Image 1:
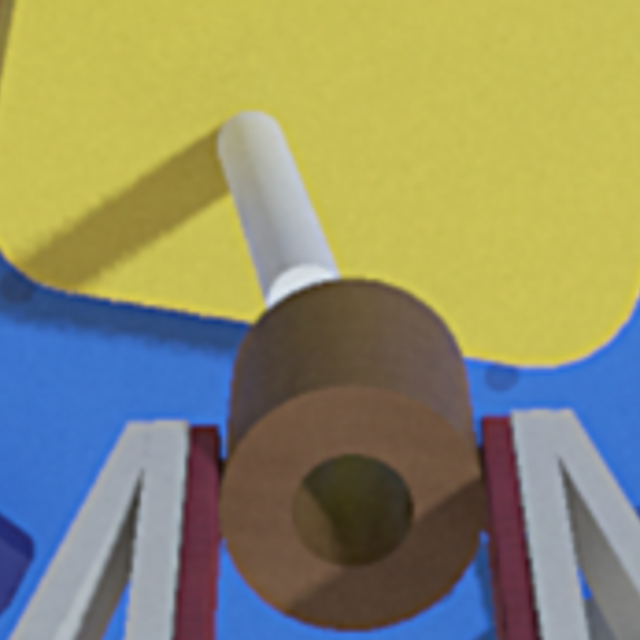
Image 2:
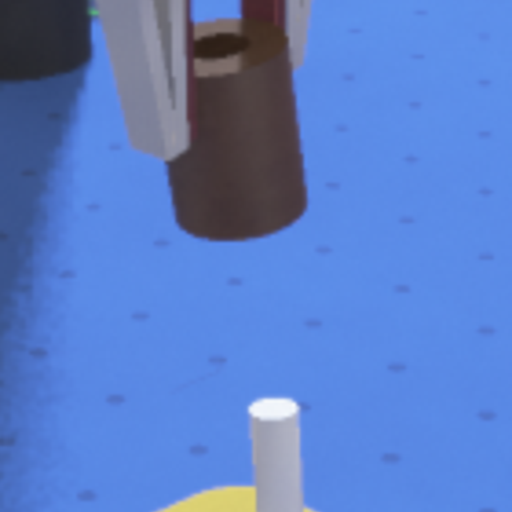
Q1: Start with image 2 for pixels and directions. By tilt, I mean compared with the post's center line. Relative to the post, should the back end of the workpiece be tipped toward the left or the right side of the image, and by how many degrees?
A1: Toward the right side, 4 degrees

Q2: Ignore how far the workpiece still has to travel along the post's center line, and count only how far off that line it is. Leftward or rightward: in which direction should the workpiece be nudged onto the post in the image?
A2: Rightward

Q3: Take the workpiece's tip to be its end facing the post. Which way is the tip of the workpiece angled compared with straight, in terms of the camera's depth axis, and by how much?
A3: Away from the camera, 6°

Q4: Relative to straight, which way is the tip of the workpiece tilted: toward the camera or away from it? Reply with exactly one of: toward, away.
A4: away

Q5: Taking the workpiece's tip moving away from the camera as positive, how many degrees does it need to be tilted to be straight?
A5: -6°

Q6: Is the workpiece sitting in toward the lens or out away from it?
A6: out

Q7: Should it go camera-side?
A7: Yes.
